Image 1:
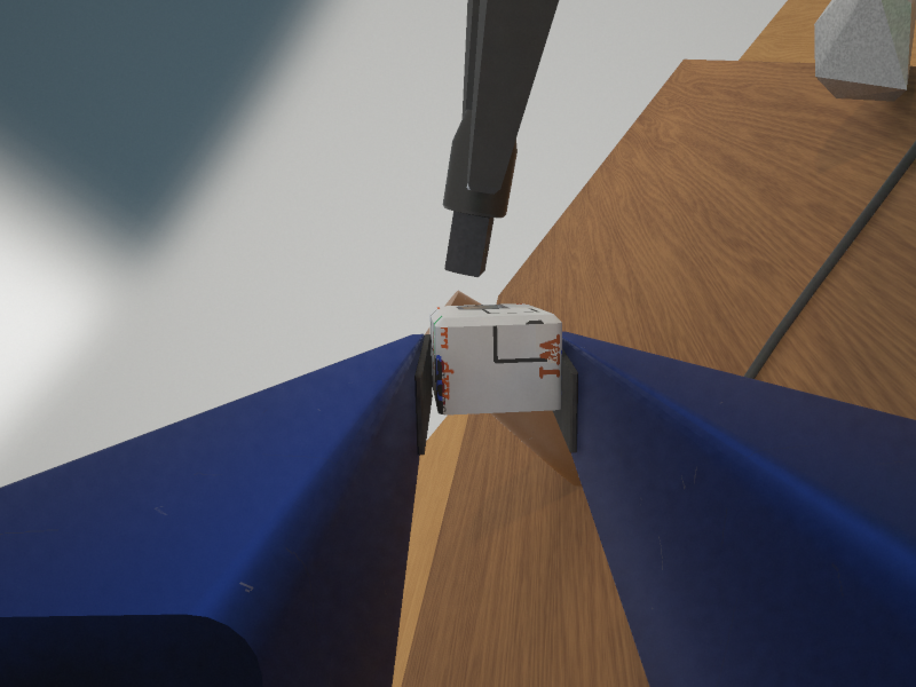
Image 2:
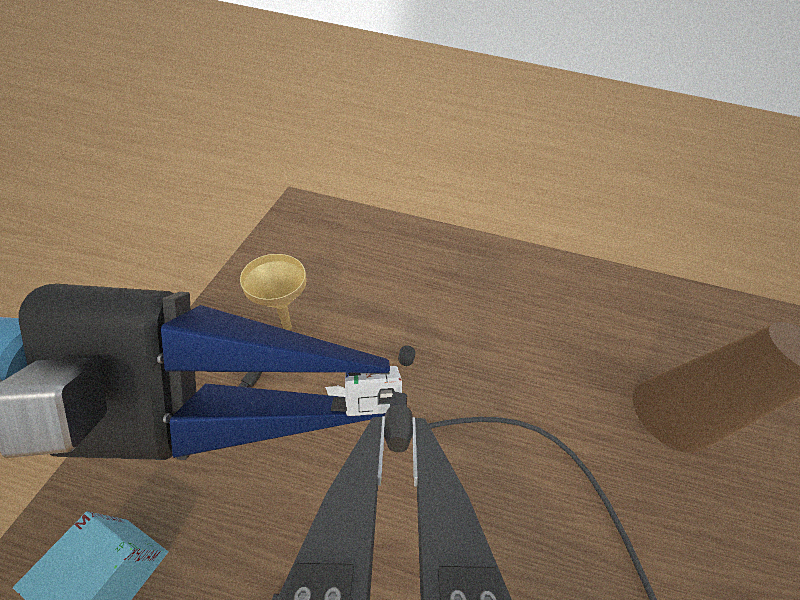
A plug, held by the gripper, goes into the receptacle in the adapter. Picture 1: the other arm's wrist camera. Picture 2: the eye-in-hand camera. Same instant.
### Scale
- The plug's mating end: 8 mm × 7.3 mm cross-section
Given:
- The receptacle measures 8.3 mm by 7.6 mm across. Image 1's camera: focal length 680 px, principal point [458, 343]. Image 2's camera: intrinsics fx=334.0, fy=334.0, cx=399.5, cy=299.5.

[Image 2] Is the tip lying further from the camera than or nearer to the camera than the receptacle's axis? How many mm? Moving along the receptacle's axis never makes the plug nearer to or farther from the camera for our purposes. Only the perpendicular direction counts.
Nearer, 1.3 mm
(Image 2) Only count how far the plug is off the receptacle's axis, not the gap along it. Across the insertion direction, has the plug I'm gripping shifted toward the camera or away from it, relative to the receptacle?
It has shifted toward the camera.
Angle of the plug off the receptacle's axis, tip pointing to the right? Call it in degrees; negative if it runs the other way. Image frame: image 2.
11
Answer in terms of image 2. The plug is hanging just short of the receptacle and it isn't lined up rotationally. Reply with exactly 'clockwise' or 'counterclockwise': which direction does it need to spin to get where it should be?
counterclockwise
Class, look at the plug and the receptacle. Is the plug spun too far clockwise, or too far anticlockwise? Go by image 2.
clockwise
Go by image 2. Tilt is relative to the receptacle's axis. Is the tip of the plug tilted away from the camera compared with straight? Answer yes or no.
no
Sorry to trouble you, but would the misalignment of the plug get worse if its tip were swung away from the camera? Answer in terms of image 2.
No
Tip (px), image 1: [464, 271]
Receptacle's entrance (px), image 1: [481, 307]
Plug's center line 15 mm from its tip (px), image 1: [476, 197]
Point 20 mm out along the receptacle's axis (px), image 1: [479, 203]
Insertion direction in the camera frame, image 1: [0.03, 0.99, 0.13]
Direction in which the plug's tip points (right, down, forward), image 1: [-0.16, 0.95, 0.27]
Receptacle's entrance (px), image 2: [386, 396]
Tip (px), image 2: [399, 397]
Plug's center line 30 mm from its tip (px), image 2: [398, 443]
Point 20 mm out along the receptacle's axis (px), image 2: [391, 417]
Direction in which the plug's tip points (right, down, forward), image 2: [0.01, -0.41, 0.91]
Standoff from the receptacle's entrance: 6.9 mm
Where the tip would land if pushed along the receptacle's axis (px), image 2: [397, 391]
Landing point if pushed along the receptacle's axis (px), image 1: [465, 305]
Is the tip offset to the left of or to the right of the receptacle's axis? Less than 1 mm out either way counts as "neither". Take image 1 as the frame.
Left
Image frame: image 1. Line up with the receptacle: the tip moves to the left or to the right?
Right
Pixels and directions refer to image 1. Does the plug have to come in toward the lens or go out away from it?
in
